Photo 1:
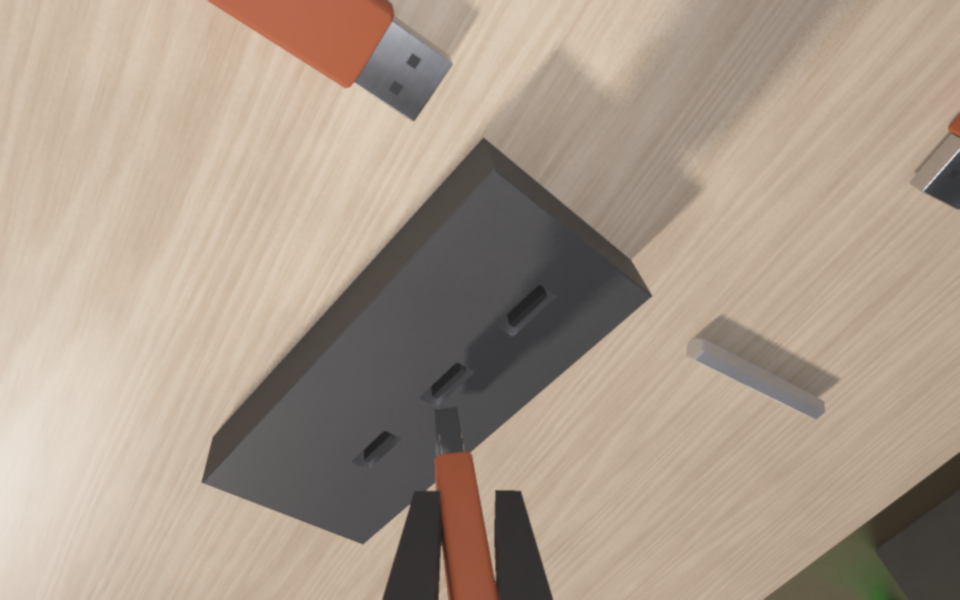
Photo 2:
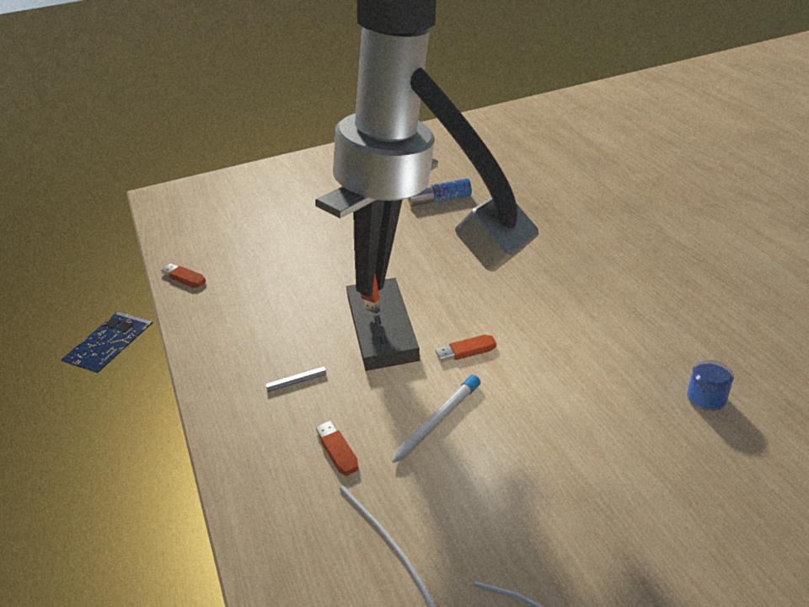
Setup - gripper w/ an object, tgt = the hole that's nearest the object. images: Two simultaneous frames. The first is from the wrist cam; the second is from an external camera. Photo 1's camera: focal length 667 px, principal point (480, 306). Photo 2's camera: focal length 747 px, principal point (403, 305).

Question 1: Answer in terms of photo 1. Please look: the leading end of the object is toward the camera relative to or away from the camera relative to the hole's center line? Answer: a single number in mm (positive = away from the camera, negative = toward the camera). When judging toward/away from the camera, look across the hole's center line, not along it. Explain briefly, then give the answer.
Photo 1: leading end at (445, 426), hole at (446, 385)
Photo 2: leading end at (372, 310), hole at (377, 320)
Let g be the gap along the axis, d the offset away from photo 1's camera, and s the offset to the right in photo 1
s ≈ -1.2 mm
In photo 1 it looks 8.4 mm out along the axis: 0.68 g + 0.73 d = 8.4
In photo 2 it looks -3.0 mm across the axis (right is positive): -0.79 d - 0.61 s = -3.0
Solving: g = 7.3 mm, d = 4.7 mm
=> +4.7

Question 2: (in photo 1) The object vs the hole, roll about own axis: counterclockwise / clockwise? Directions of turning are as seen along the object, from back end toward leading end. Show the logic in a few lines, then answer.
Across its leading end, its midline runs from (434, 427) to (456, 425)
Matched to the hole, that would run from (437, 422) to (454, 430)
So it's rolled about 41° counterclockwise
=> Counterclockwise

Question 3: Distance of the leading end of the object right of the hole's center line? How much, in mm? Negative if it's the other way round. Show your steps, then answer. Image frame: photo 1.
Leading end at (445, 426), hole at (446, 385)
Gap along the axis ≈ 7.2 mm
Pushed straight in, it lands at (442, 402)
Its miss has a component of 5.8 px left
Scale that way ≈ 4.73 px/mm
Offset = 5.8 / 4.73 = 1.2 mm
=> -1.2

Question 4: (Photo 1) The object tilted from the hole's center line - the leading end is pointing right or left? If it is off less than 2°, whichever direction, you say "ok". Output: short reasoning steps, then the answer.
Leading end at (445, 426)
30 mm back along its center line: (466, 561)
If it were straight, that would be at (462, 556)
The difference has a component of 2.9 px right
At about 5.89 px/mm, that's 2.9 / 5.89 = 0.5 mm
Its back end leans asin(0.5 / 30) = 1° that way, so its leading end points left
=> ok

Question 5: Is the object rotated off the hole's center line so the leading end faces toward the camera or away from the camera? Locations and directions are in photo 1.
Toward
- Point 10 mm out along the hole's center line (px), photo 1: (451, 419)
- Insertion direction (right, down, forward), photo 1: [-0.14, -0.59, 0.80]
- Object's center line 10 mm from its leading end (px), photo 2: (370, 300)
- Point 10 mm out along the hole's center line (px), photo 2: (376, 310)
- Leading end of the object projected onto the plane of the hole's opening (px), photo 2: (373, 317)

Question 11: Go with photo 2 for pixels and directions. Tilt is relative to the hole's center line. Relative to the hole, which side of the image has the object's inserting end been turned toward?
Right

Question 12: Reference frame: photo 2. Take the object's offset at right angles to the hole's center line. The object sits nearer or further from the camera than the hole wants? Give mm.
Further, 3.9 mm.

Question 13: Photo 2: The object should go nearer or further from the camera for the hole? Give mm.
Nearer, 3.9 mm.
